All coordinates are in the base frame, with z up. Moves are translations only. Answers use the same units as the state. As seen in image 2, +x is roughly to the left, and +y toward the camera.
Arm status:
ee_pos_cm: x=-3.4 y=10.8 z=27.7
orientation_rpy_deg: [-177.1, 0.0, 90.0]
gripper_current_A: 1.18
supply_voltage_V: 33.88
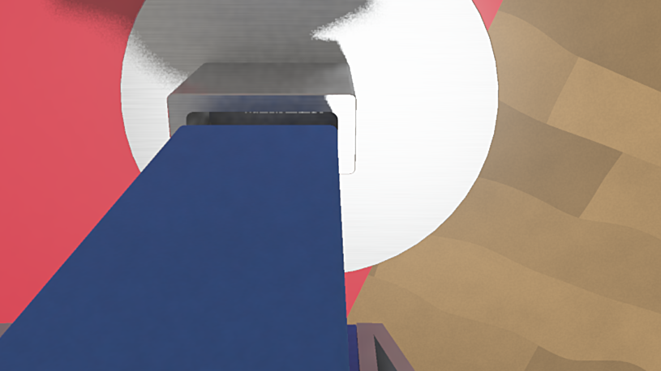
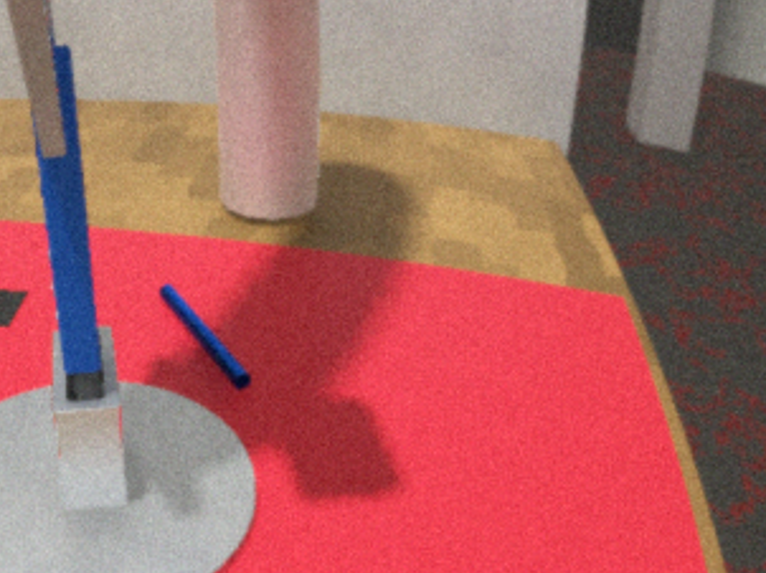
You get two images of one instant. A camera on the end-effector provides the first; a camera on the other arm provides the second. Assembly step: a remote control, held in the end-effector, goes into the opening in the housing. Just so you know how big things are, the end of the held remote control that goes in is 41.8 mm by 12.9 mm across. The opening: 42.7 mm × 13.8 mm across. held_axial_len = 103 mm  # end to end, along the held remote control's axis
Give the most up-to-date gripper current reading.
1.18 A

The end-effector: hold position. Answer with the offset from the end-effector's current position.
x=0.0 y=0.0 z=0.0
